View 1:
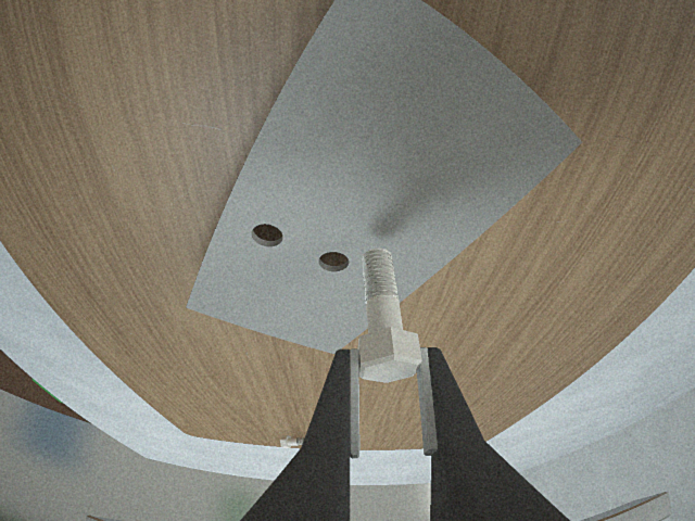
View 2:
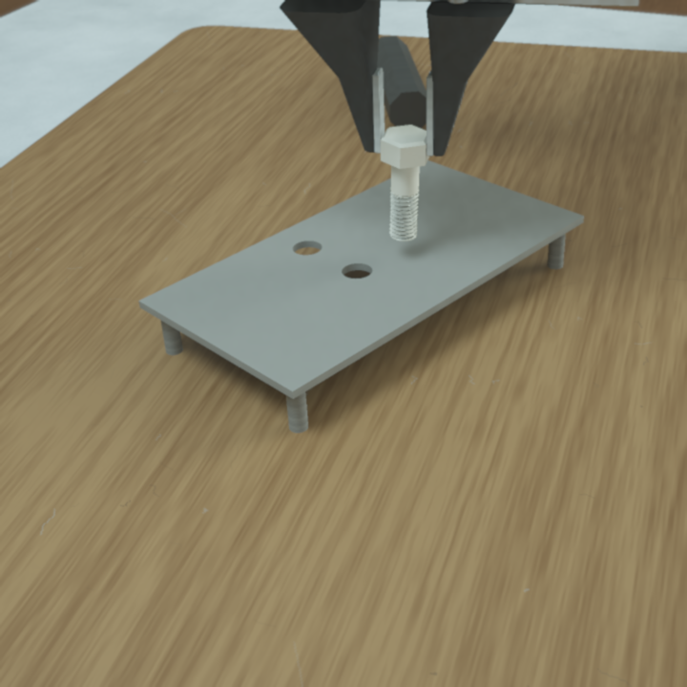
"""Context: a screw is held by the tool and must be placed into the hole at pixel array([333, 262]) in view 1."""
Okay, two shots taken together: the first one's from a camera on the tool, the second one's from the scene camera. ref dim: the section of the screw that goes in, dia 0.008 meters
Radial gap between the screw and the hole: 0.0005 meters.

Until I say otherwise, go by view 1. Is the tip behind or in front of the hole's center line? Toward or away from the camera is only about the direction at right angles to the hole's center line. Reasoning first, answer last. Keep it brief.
View 1: tip at [376, 257], hole at [333, 262]
View 2: tip at [403, 235], hole at [357, 270]
Let g be the gap along the axis, d the offset away from view 1's camera, and s the offset to the right in view 1
s ≈ 11.8 mm
In view 1 it looks -1.7 mm out along the axis: 0.75 g + 0.65 d - 0.05 s = -1.7
In view 2 it looks 9.7 mm out along the axis: 0.87 g - 0.49 d - 0.12 s = 9.7
Solving: g = 7.2 mm, d = -10.0 mm
Final answer: in front
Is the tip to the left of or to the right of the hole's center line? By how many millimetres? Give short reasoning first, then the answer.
Tip at [376, 257], hole at [333, 262]
Gap along the axis ≈ 7.3 mm
Pushed straight in, it lands at [375, 237]
Its miss has a component of 42.0 px to the right
Scale that way ≈ 3.56 px/mm
Offset = 42.0 / 3.56 = 11.8 mm
Final answer: right, 11.8 mm
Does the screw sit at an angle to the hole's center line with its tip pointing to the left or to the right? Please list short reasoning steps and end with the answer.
Tip at [376, 257]
30 mm back along its center line: [389, 365]
If it were straight, that would be at [382, 364]
The difference has a component of 6.6 px to the right
At about 4.76 px/mm, that's 6.6 / 4.76 = 1.4 mm
Its back end leans asin(1.4 / 30) = 3° that way, so its tip points to the left
Final answer: left
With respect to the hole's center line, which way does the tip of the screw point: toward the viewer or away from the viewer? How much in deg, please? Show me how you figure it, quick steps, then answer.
If it were straight, the screw would be seen about 48° from end-on
It's seen about 50° from end-on
Its back end leans 50 - 48 = 2° away from the viewer, so its tip points toward the viewer
Final answer: toward, 2 degrees
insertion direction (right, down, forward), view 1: [0.00, -0.75, 0.67]
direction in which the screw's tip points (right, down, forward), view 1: [-0.05, -0.76, 0.65]
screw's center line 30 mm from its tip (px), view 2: [406, 139]
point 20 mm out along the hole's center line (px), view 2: [354, 208]
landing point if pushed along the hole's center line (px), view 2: [403, 256]
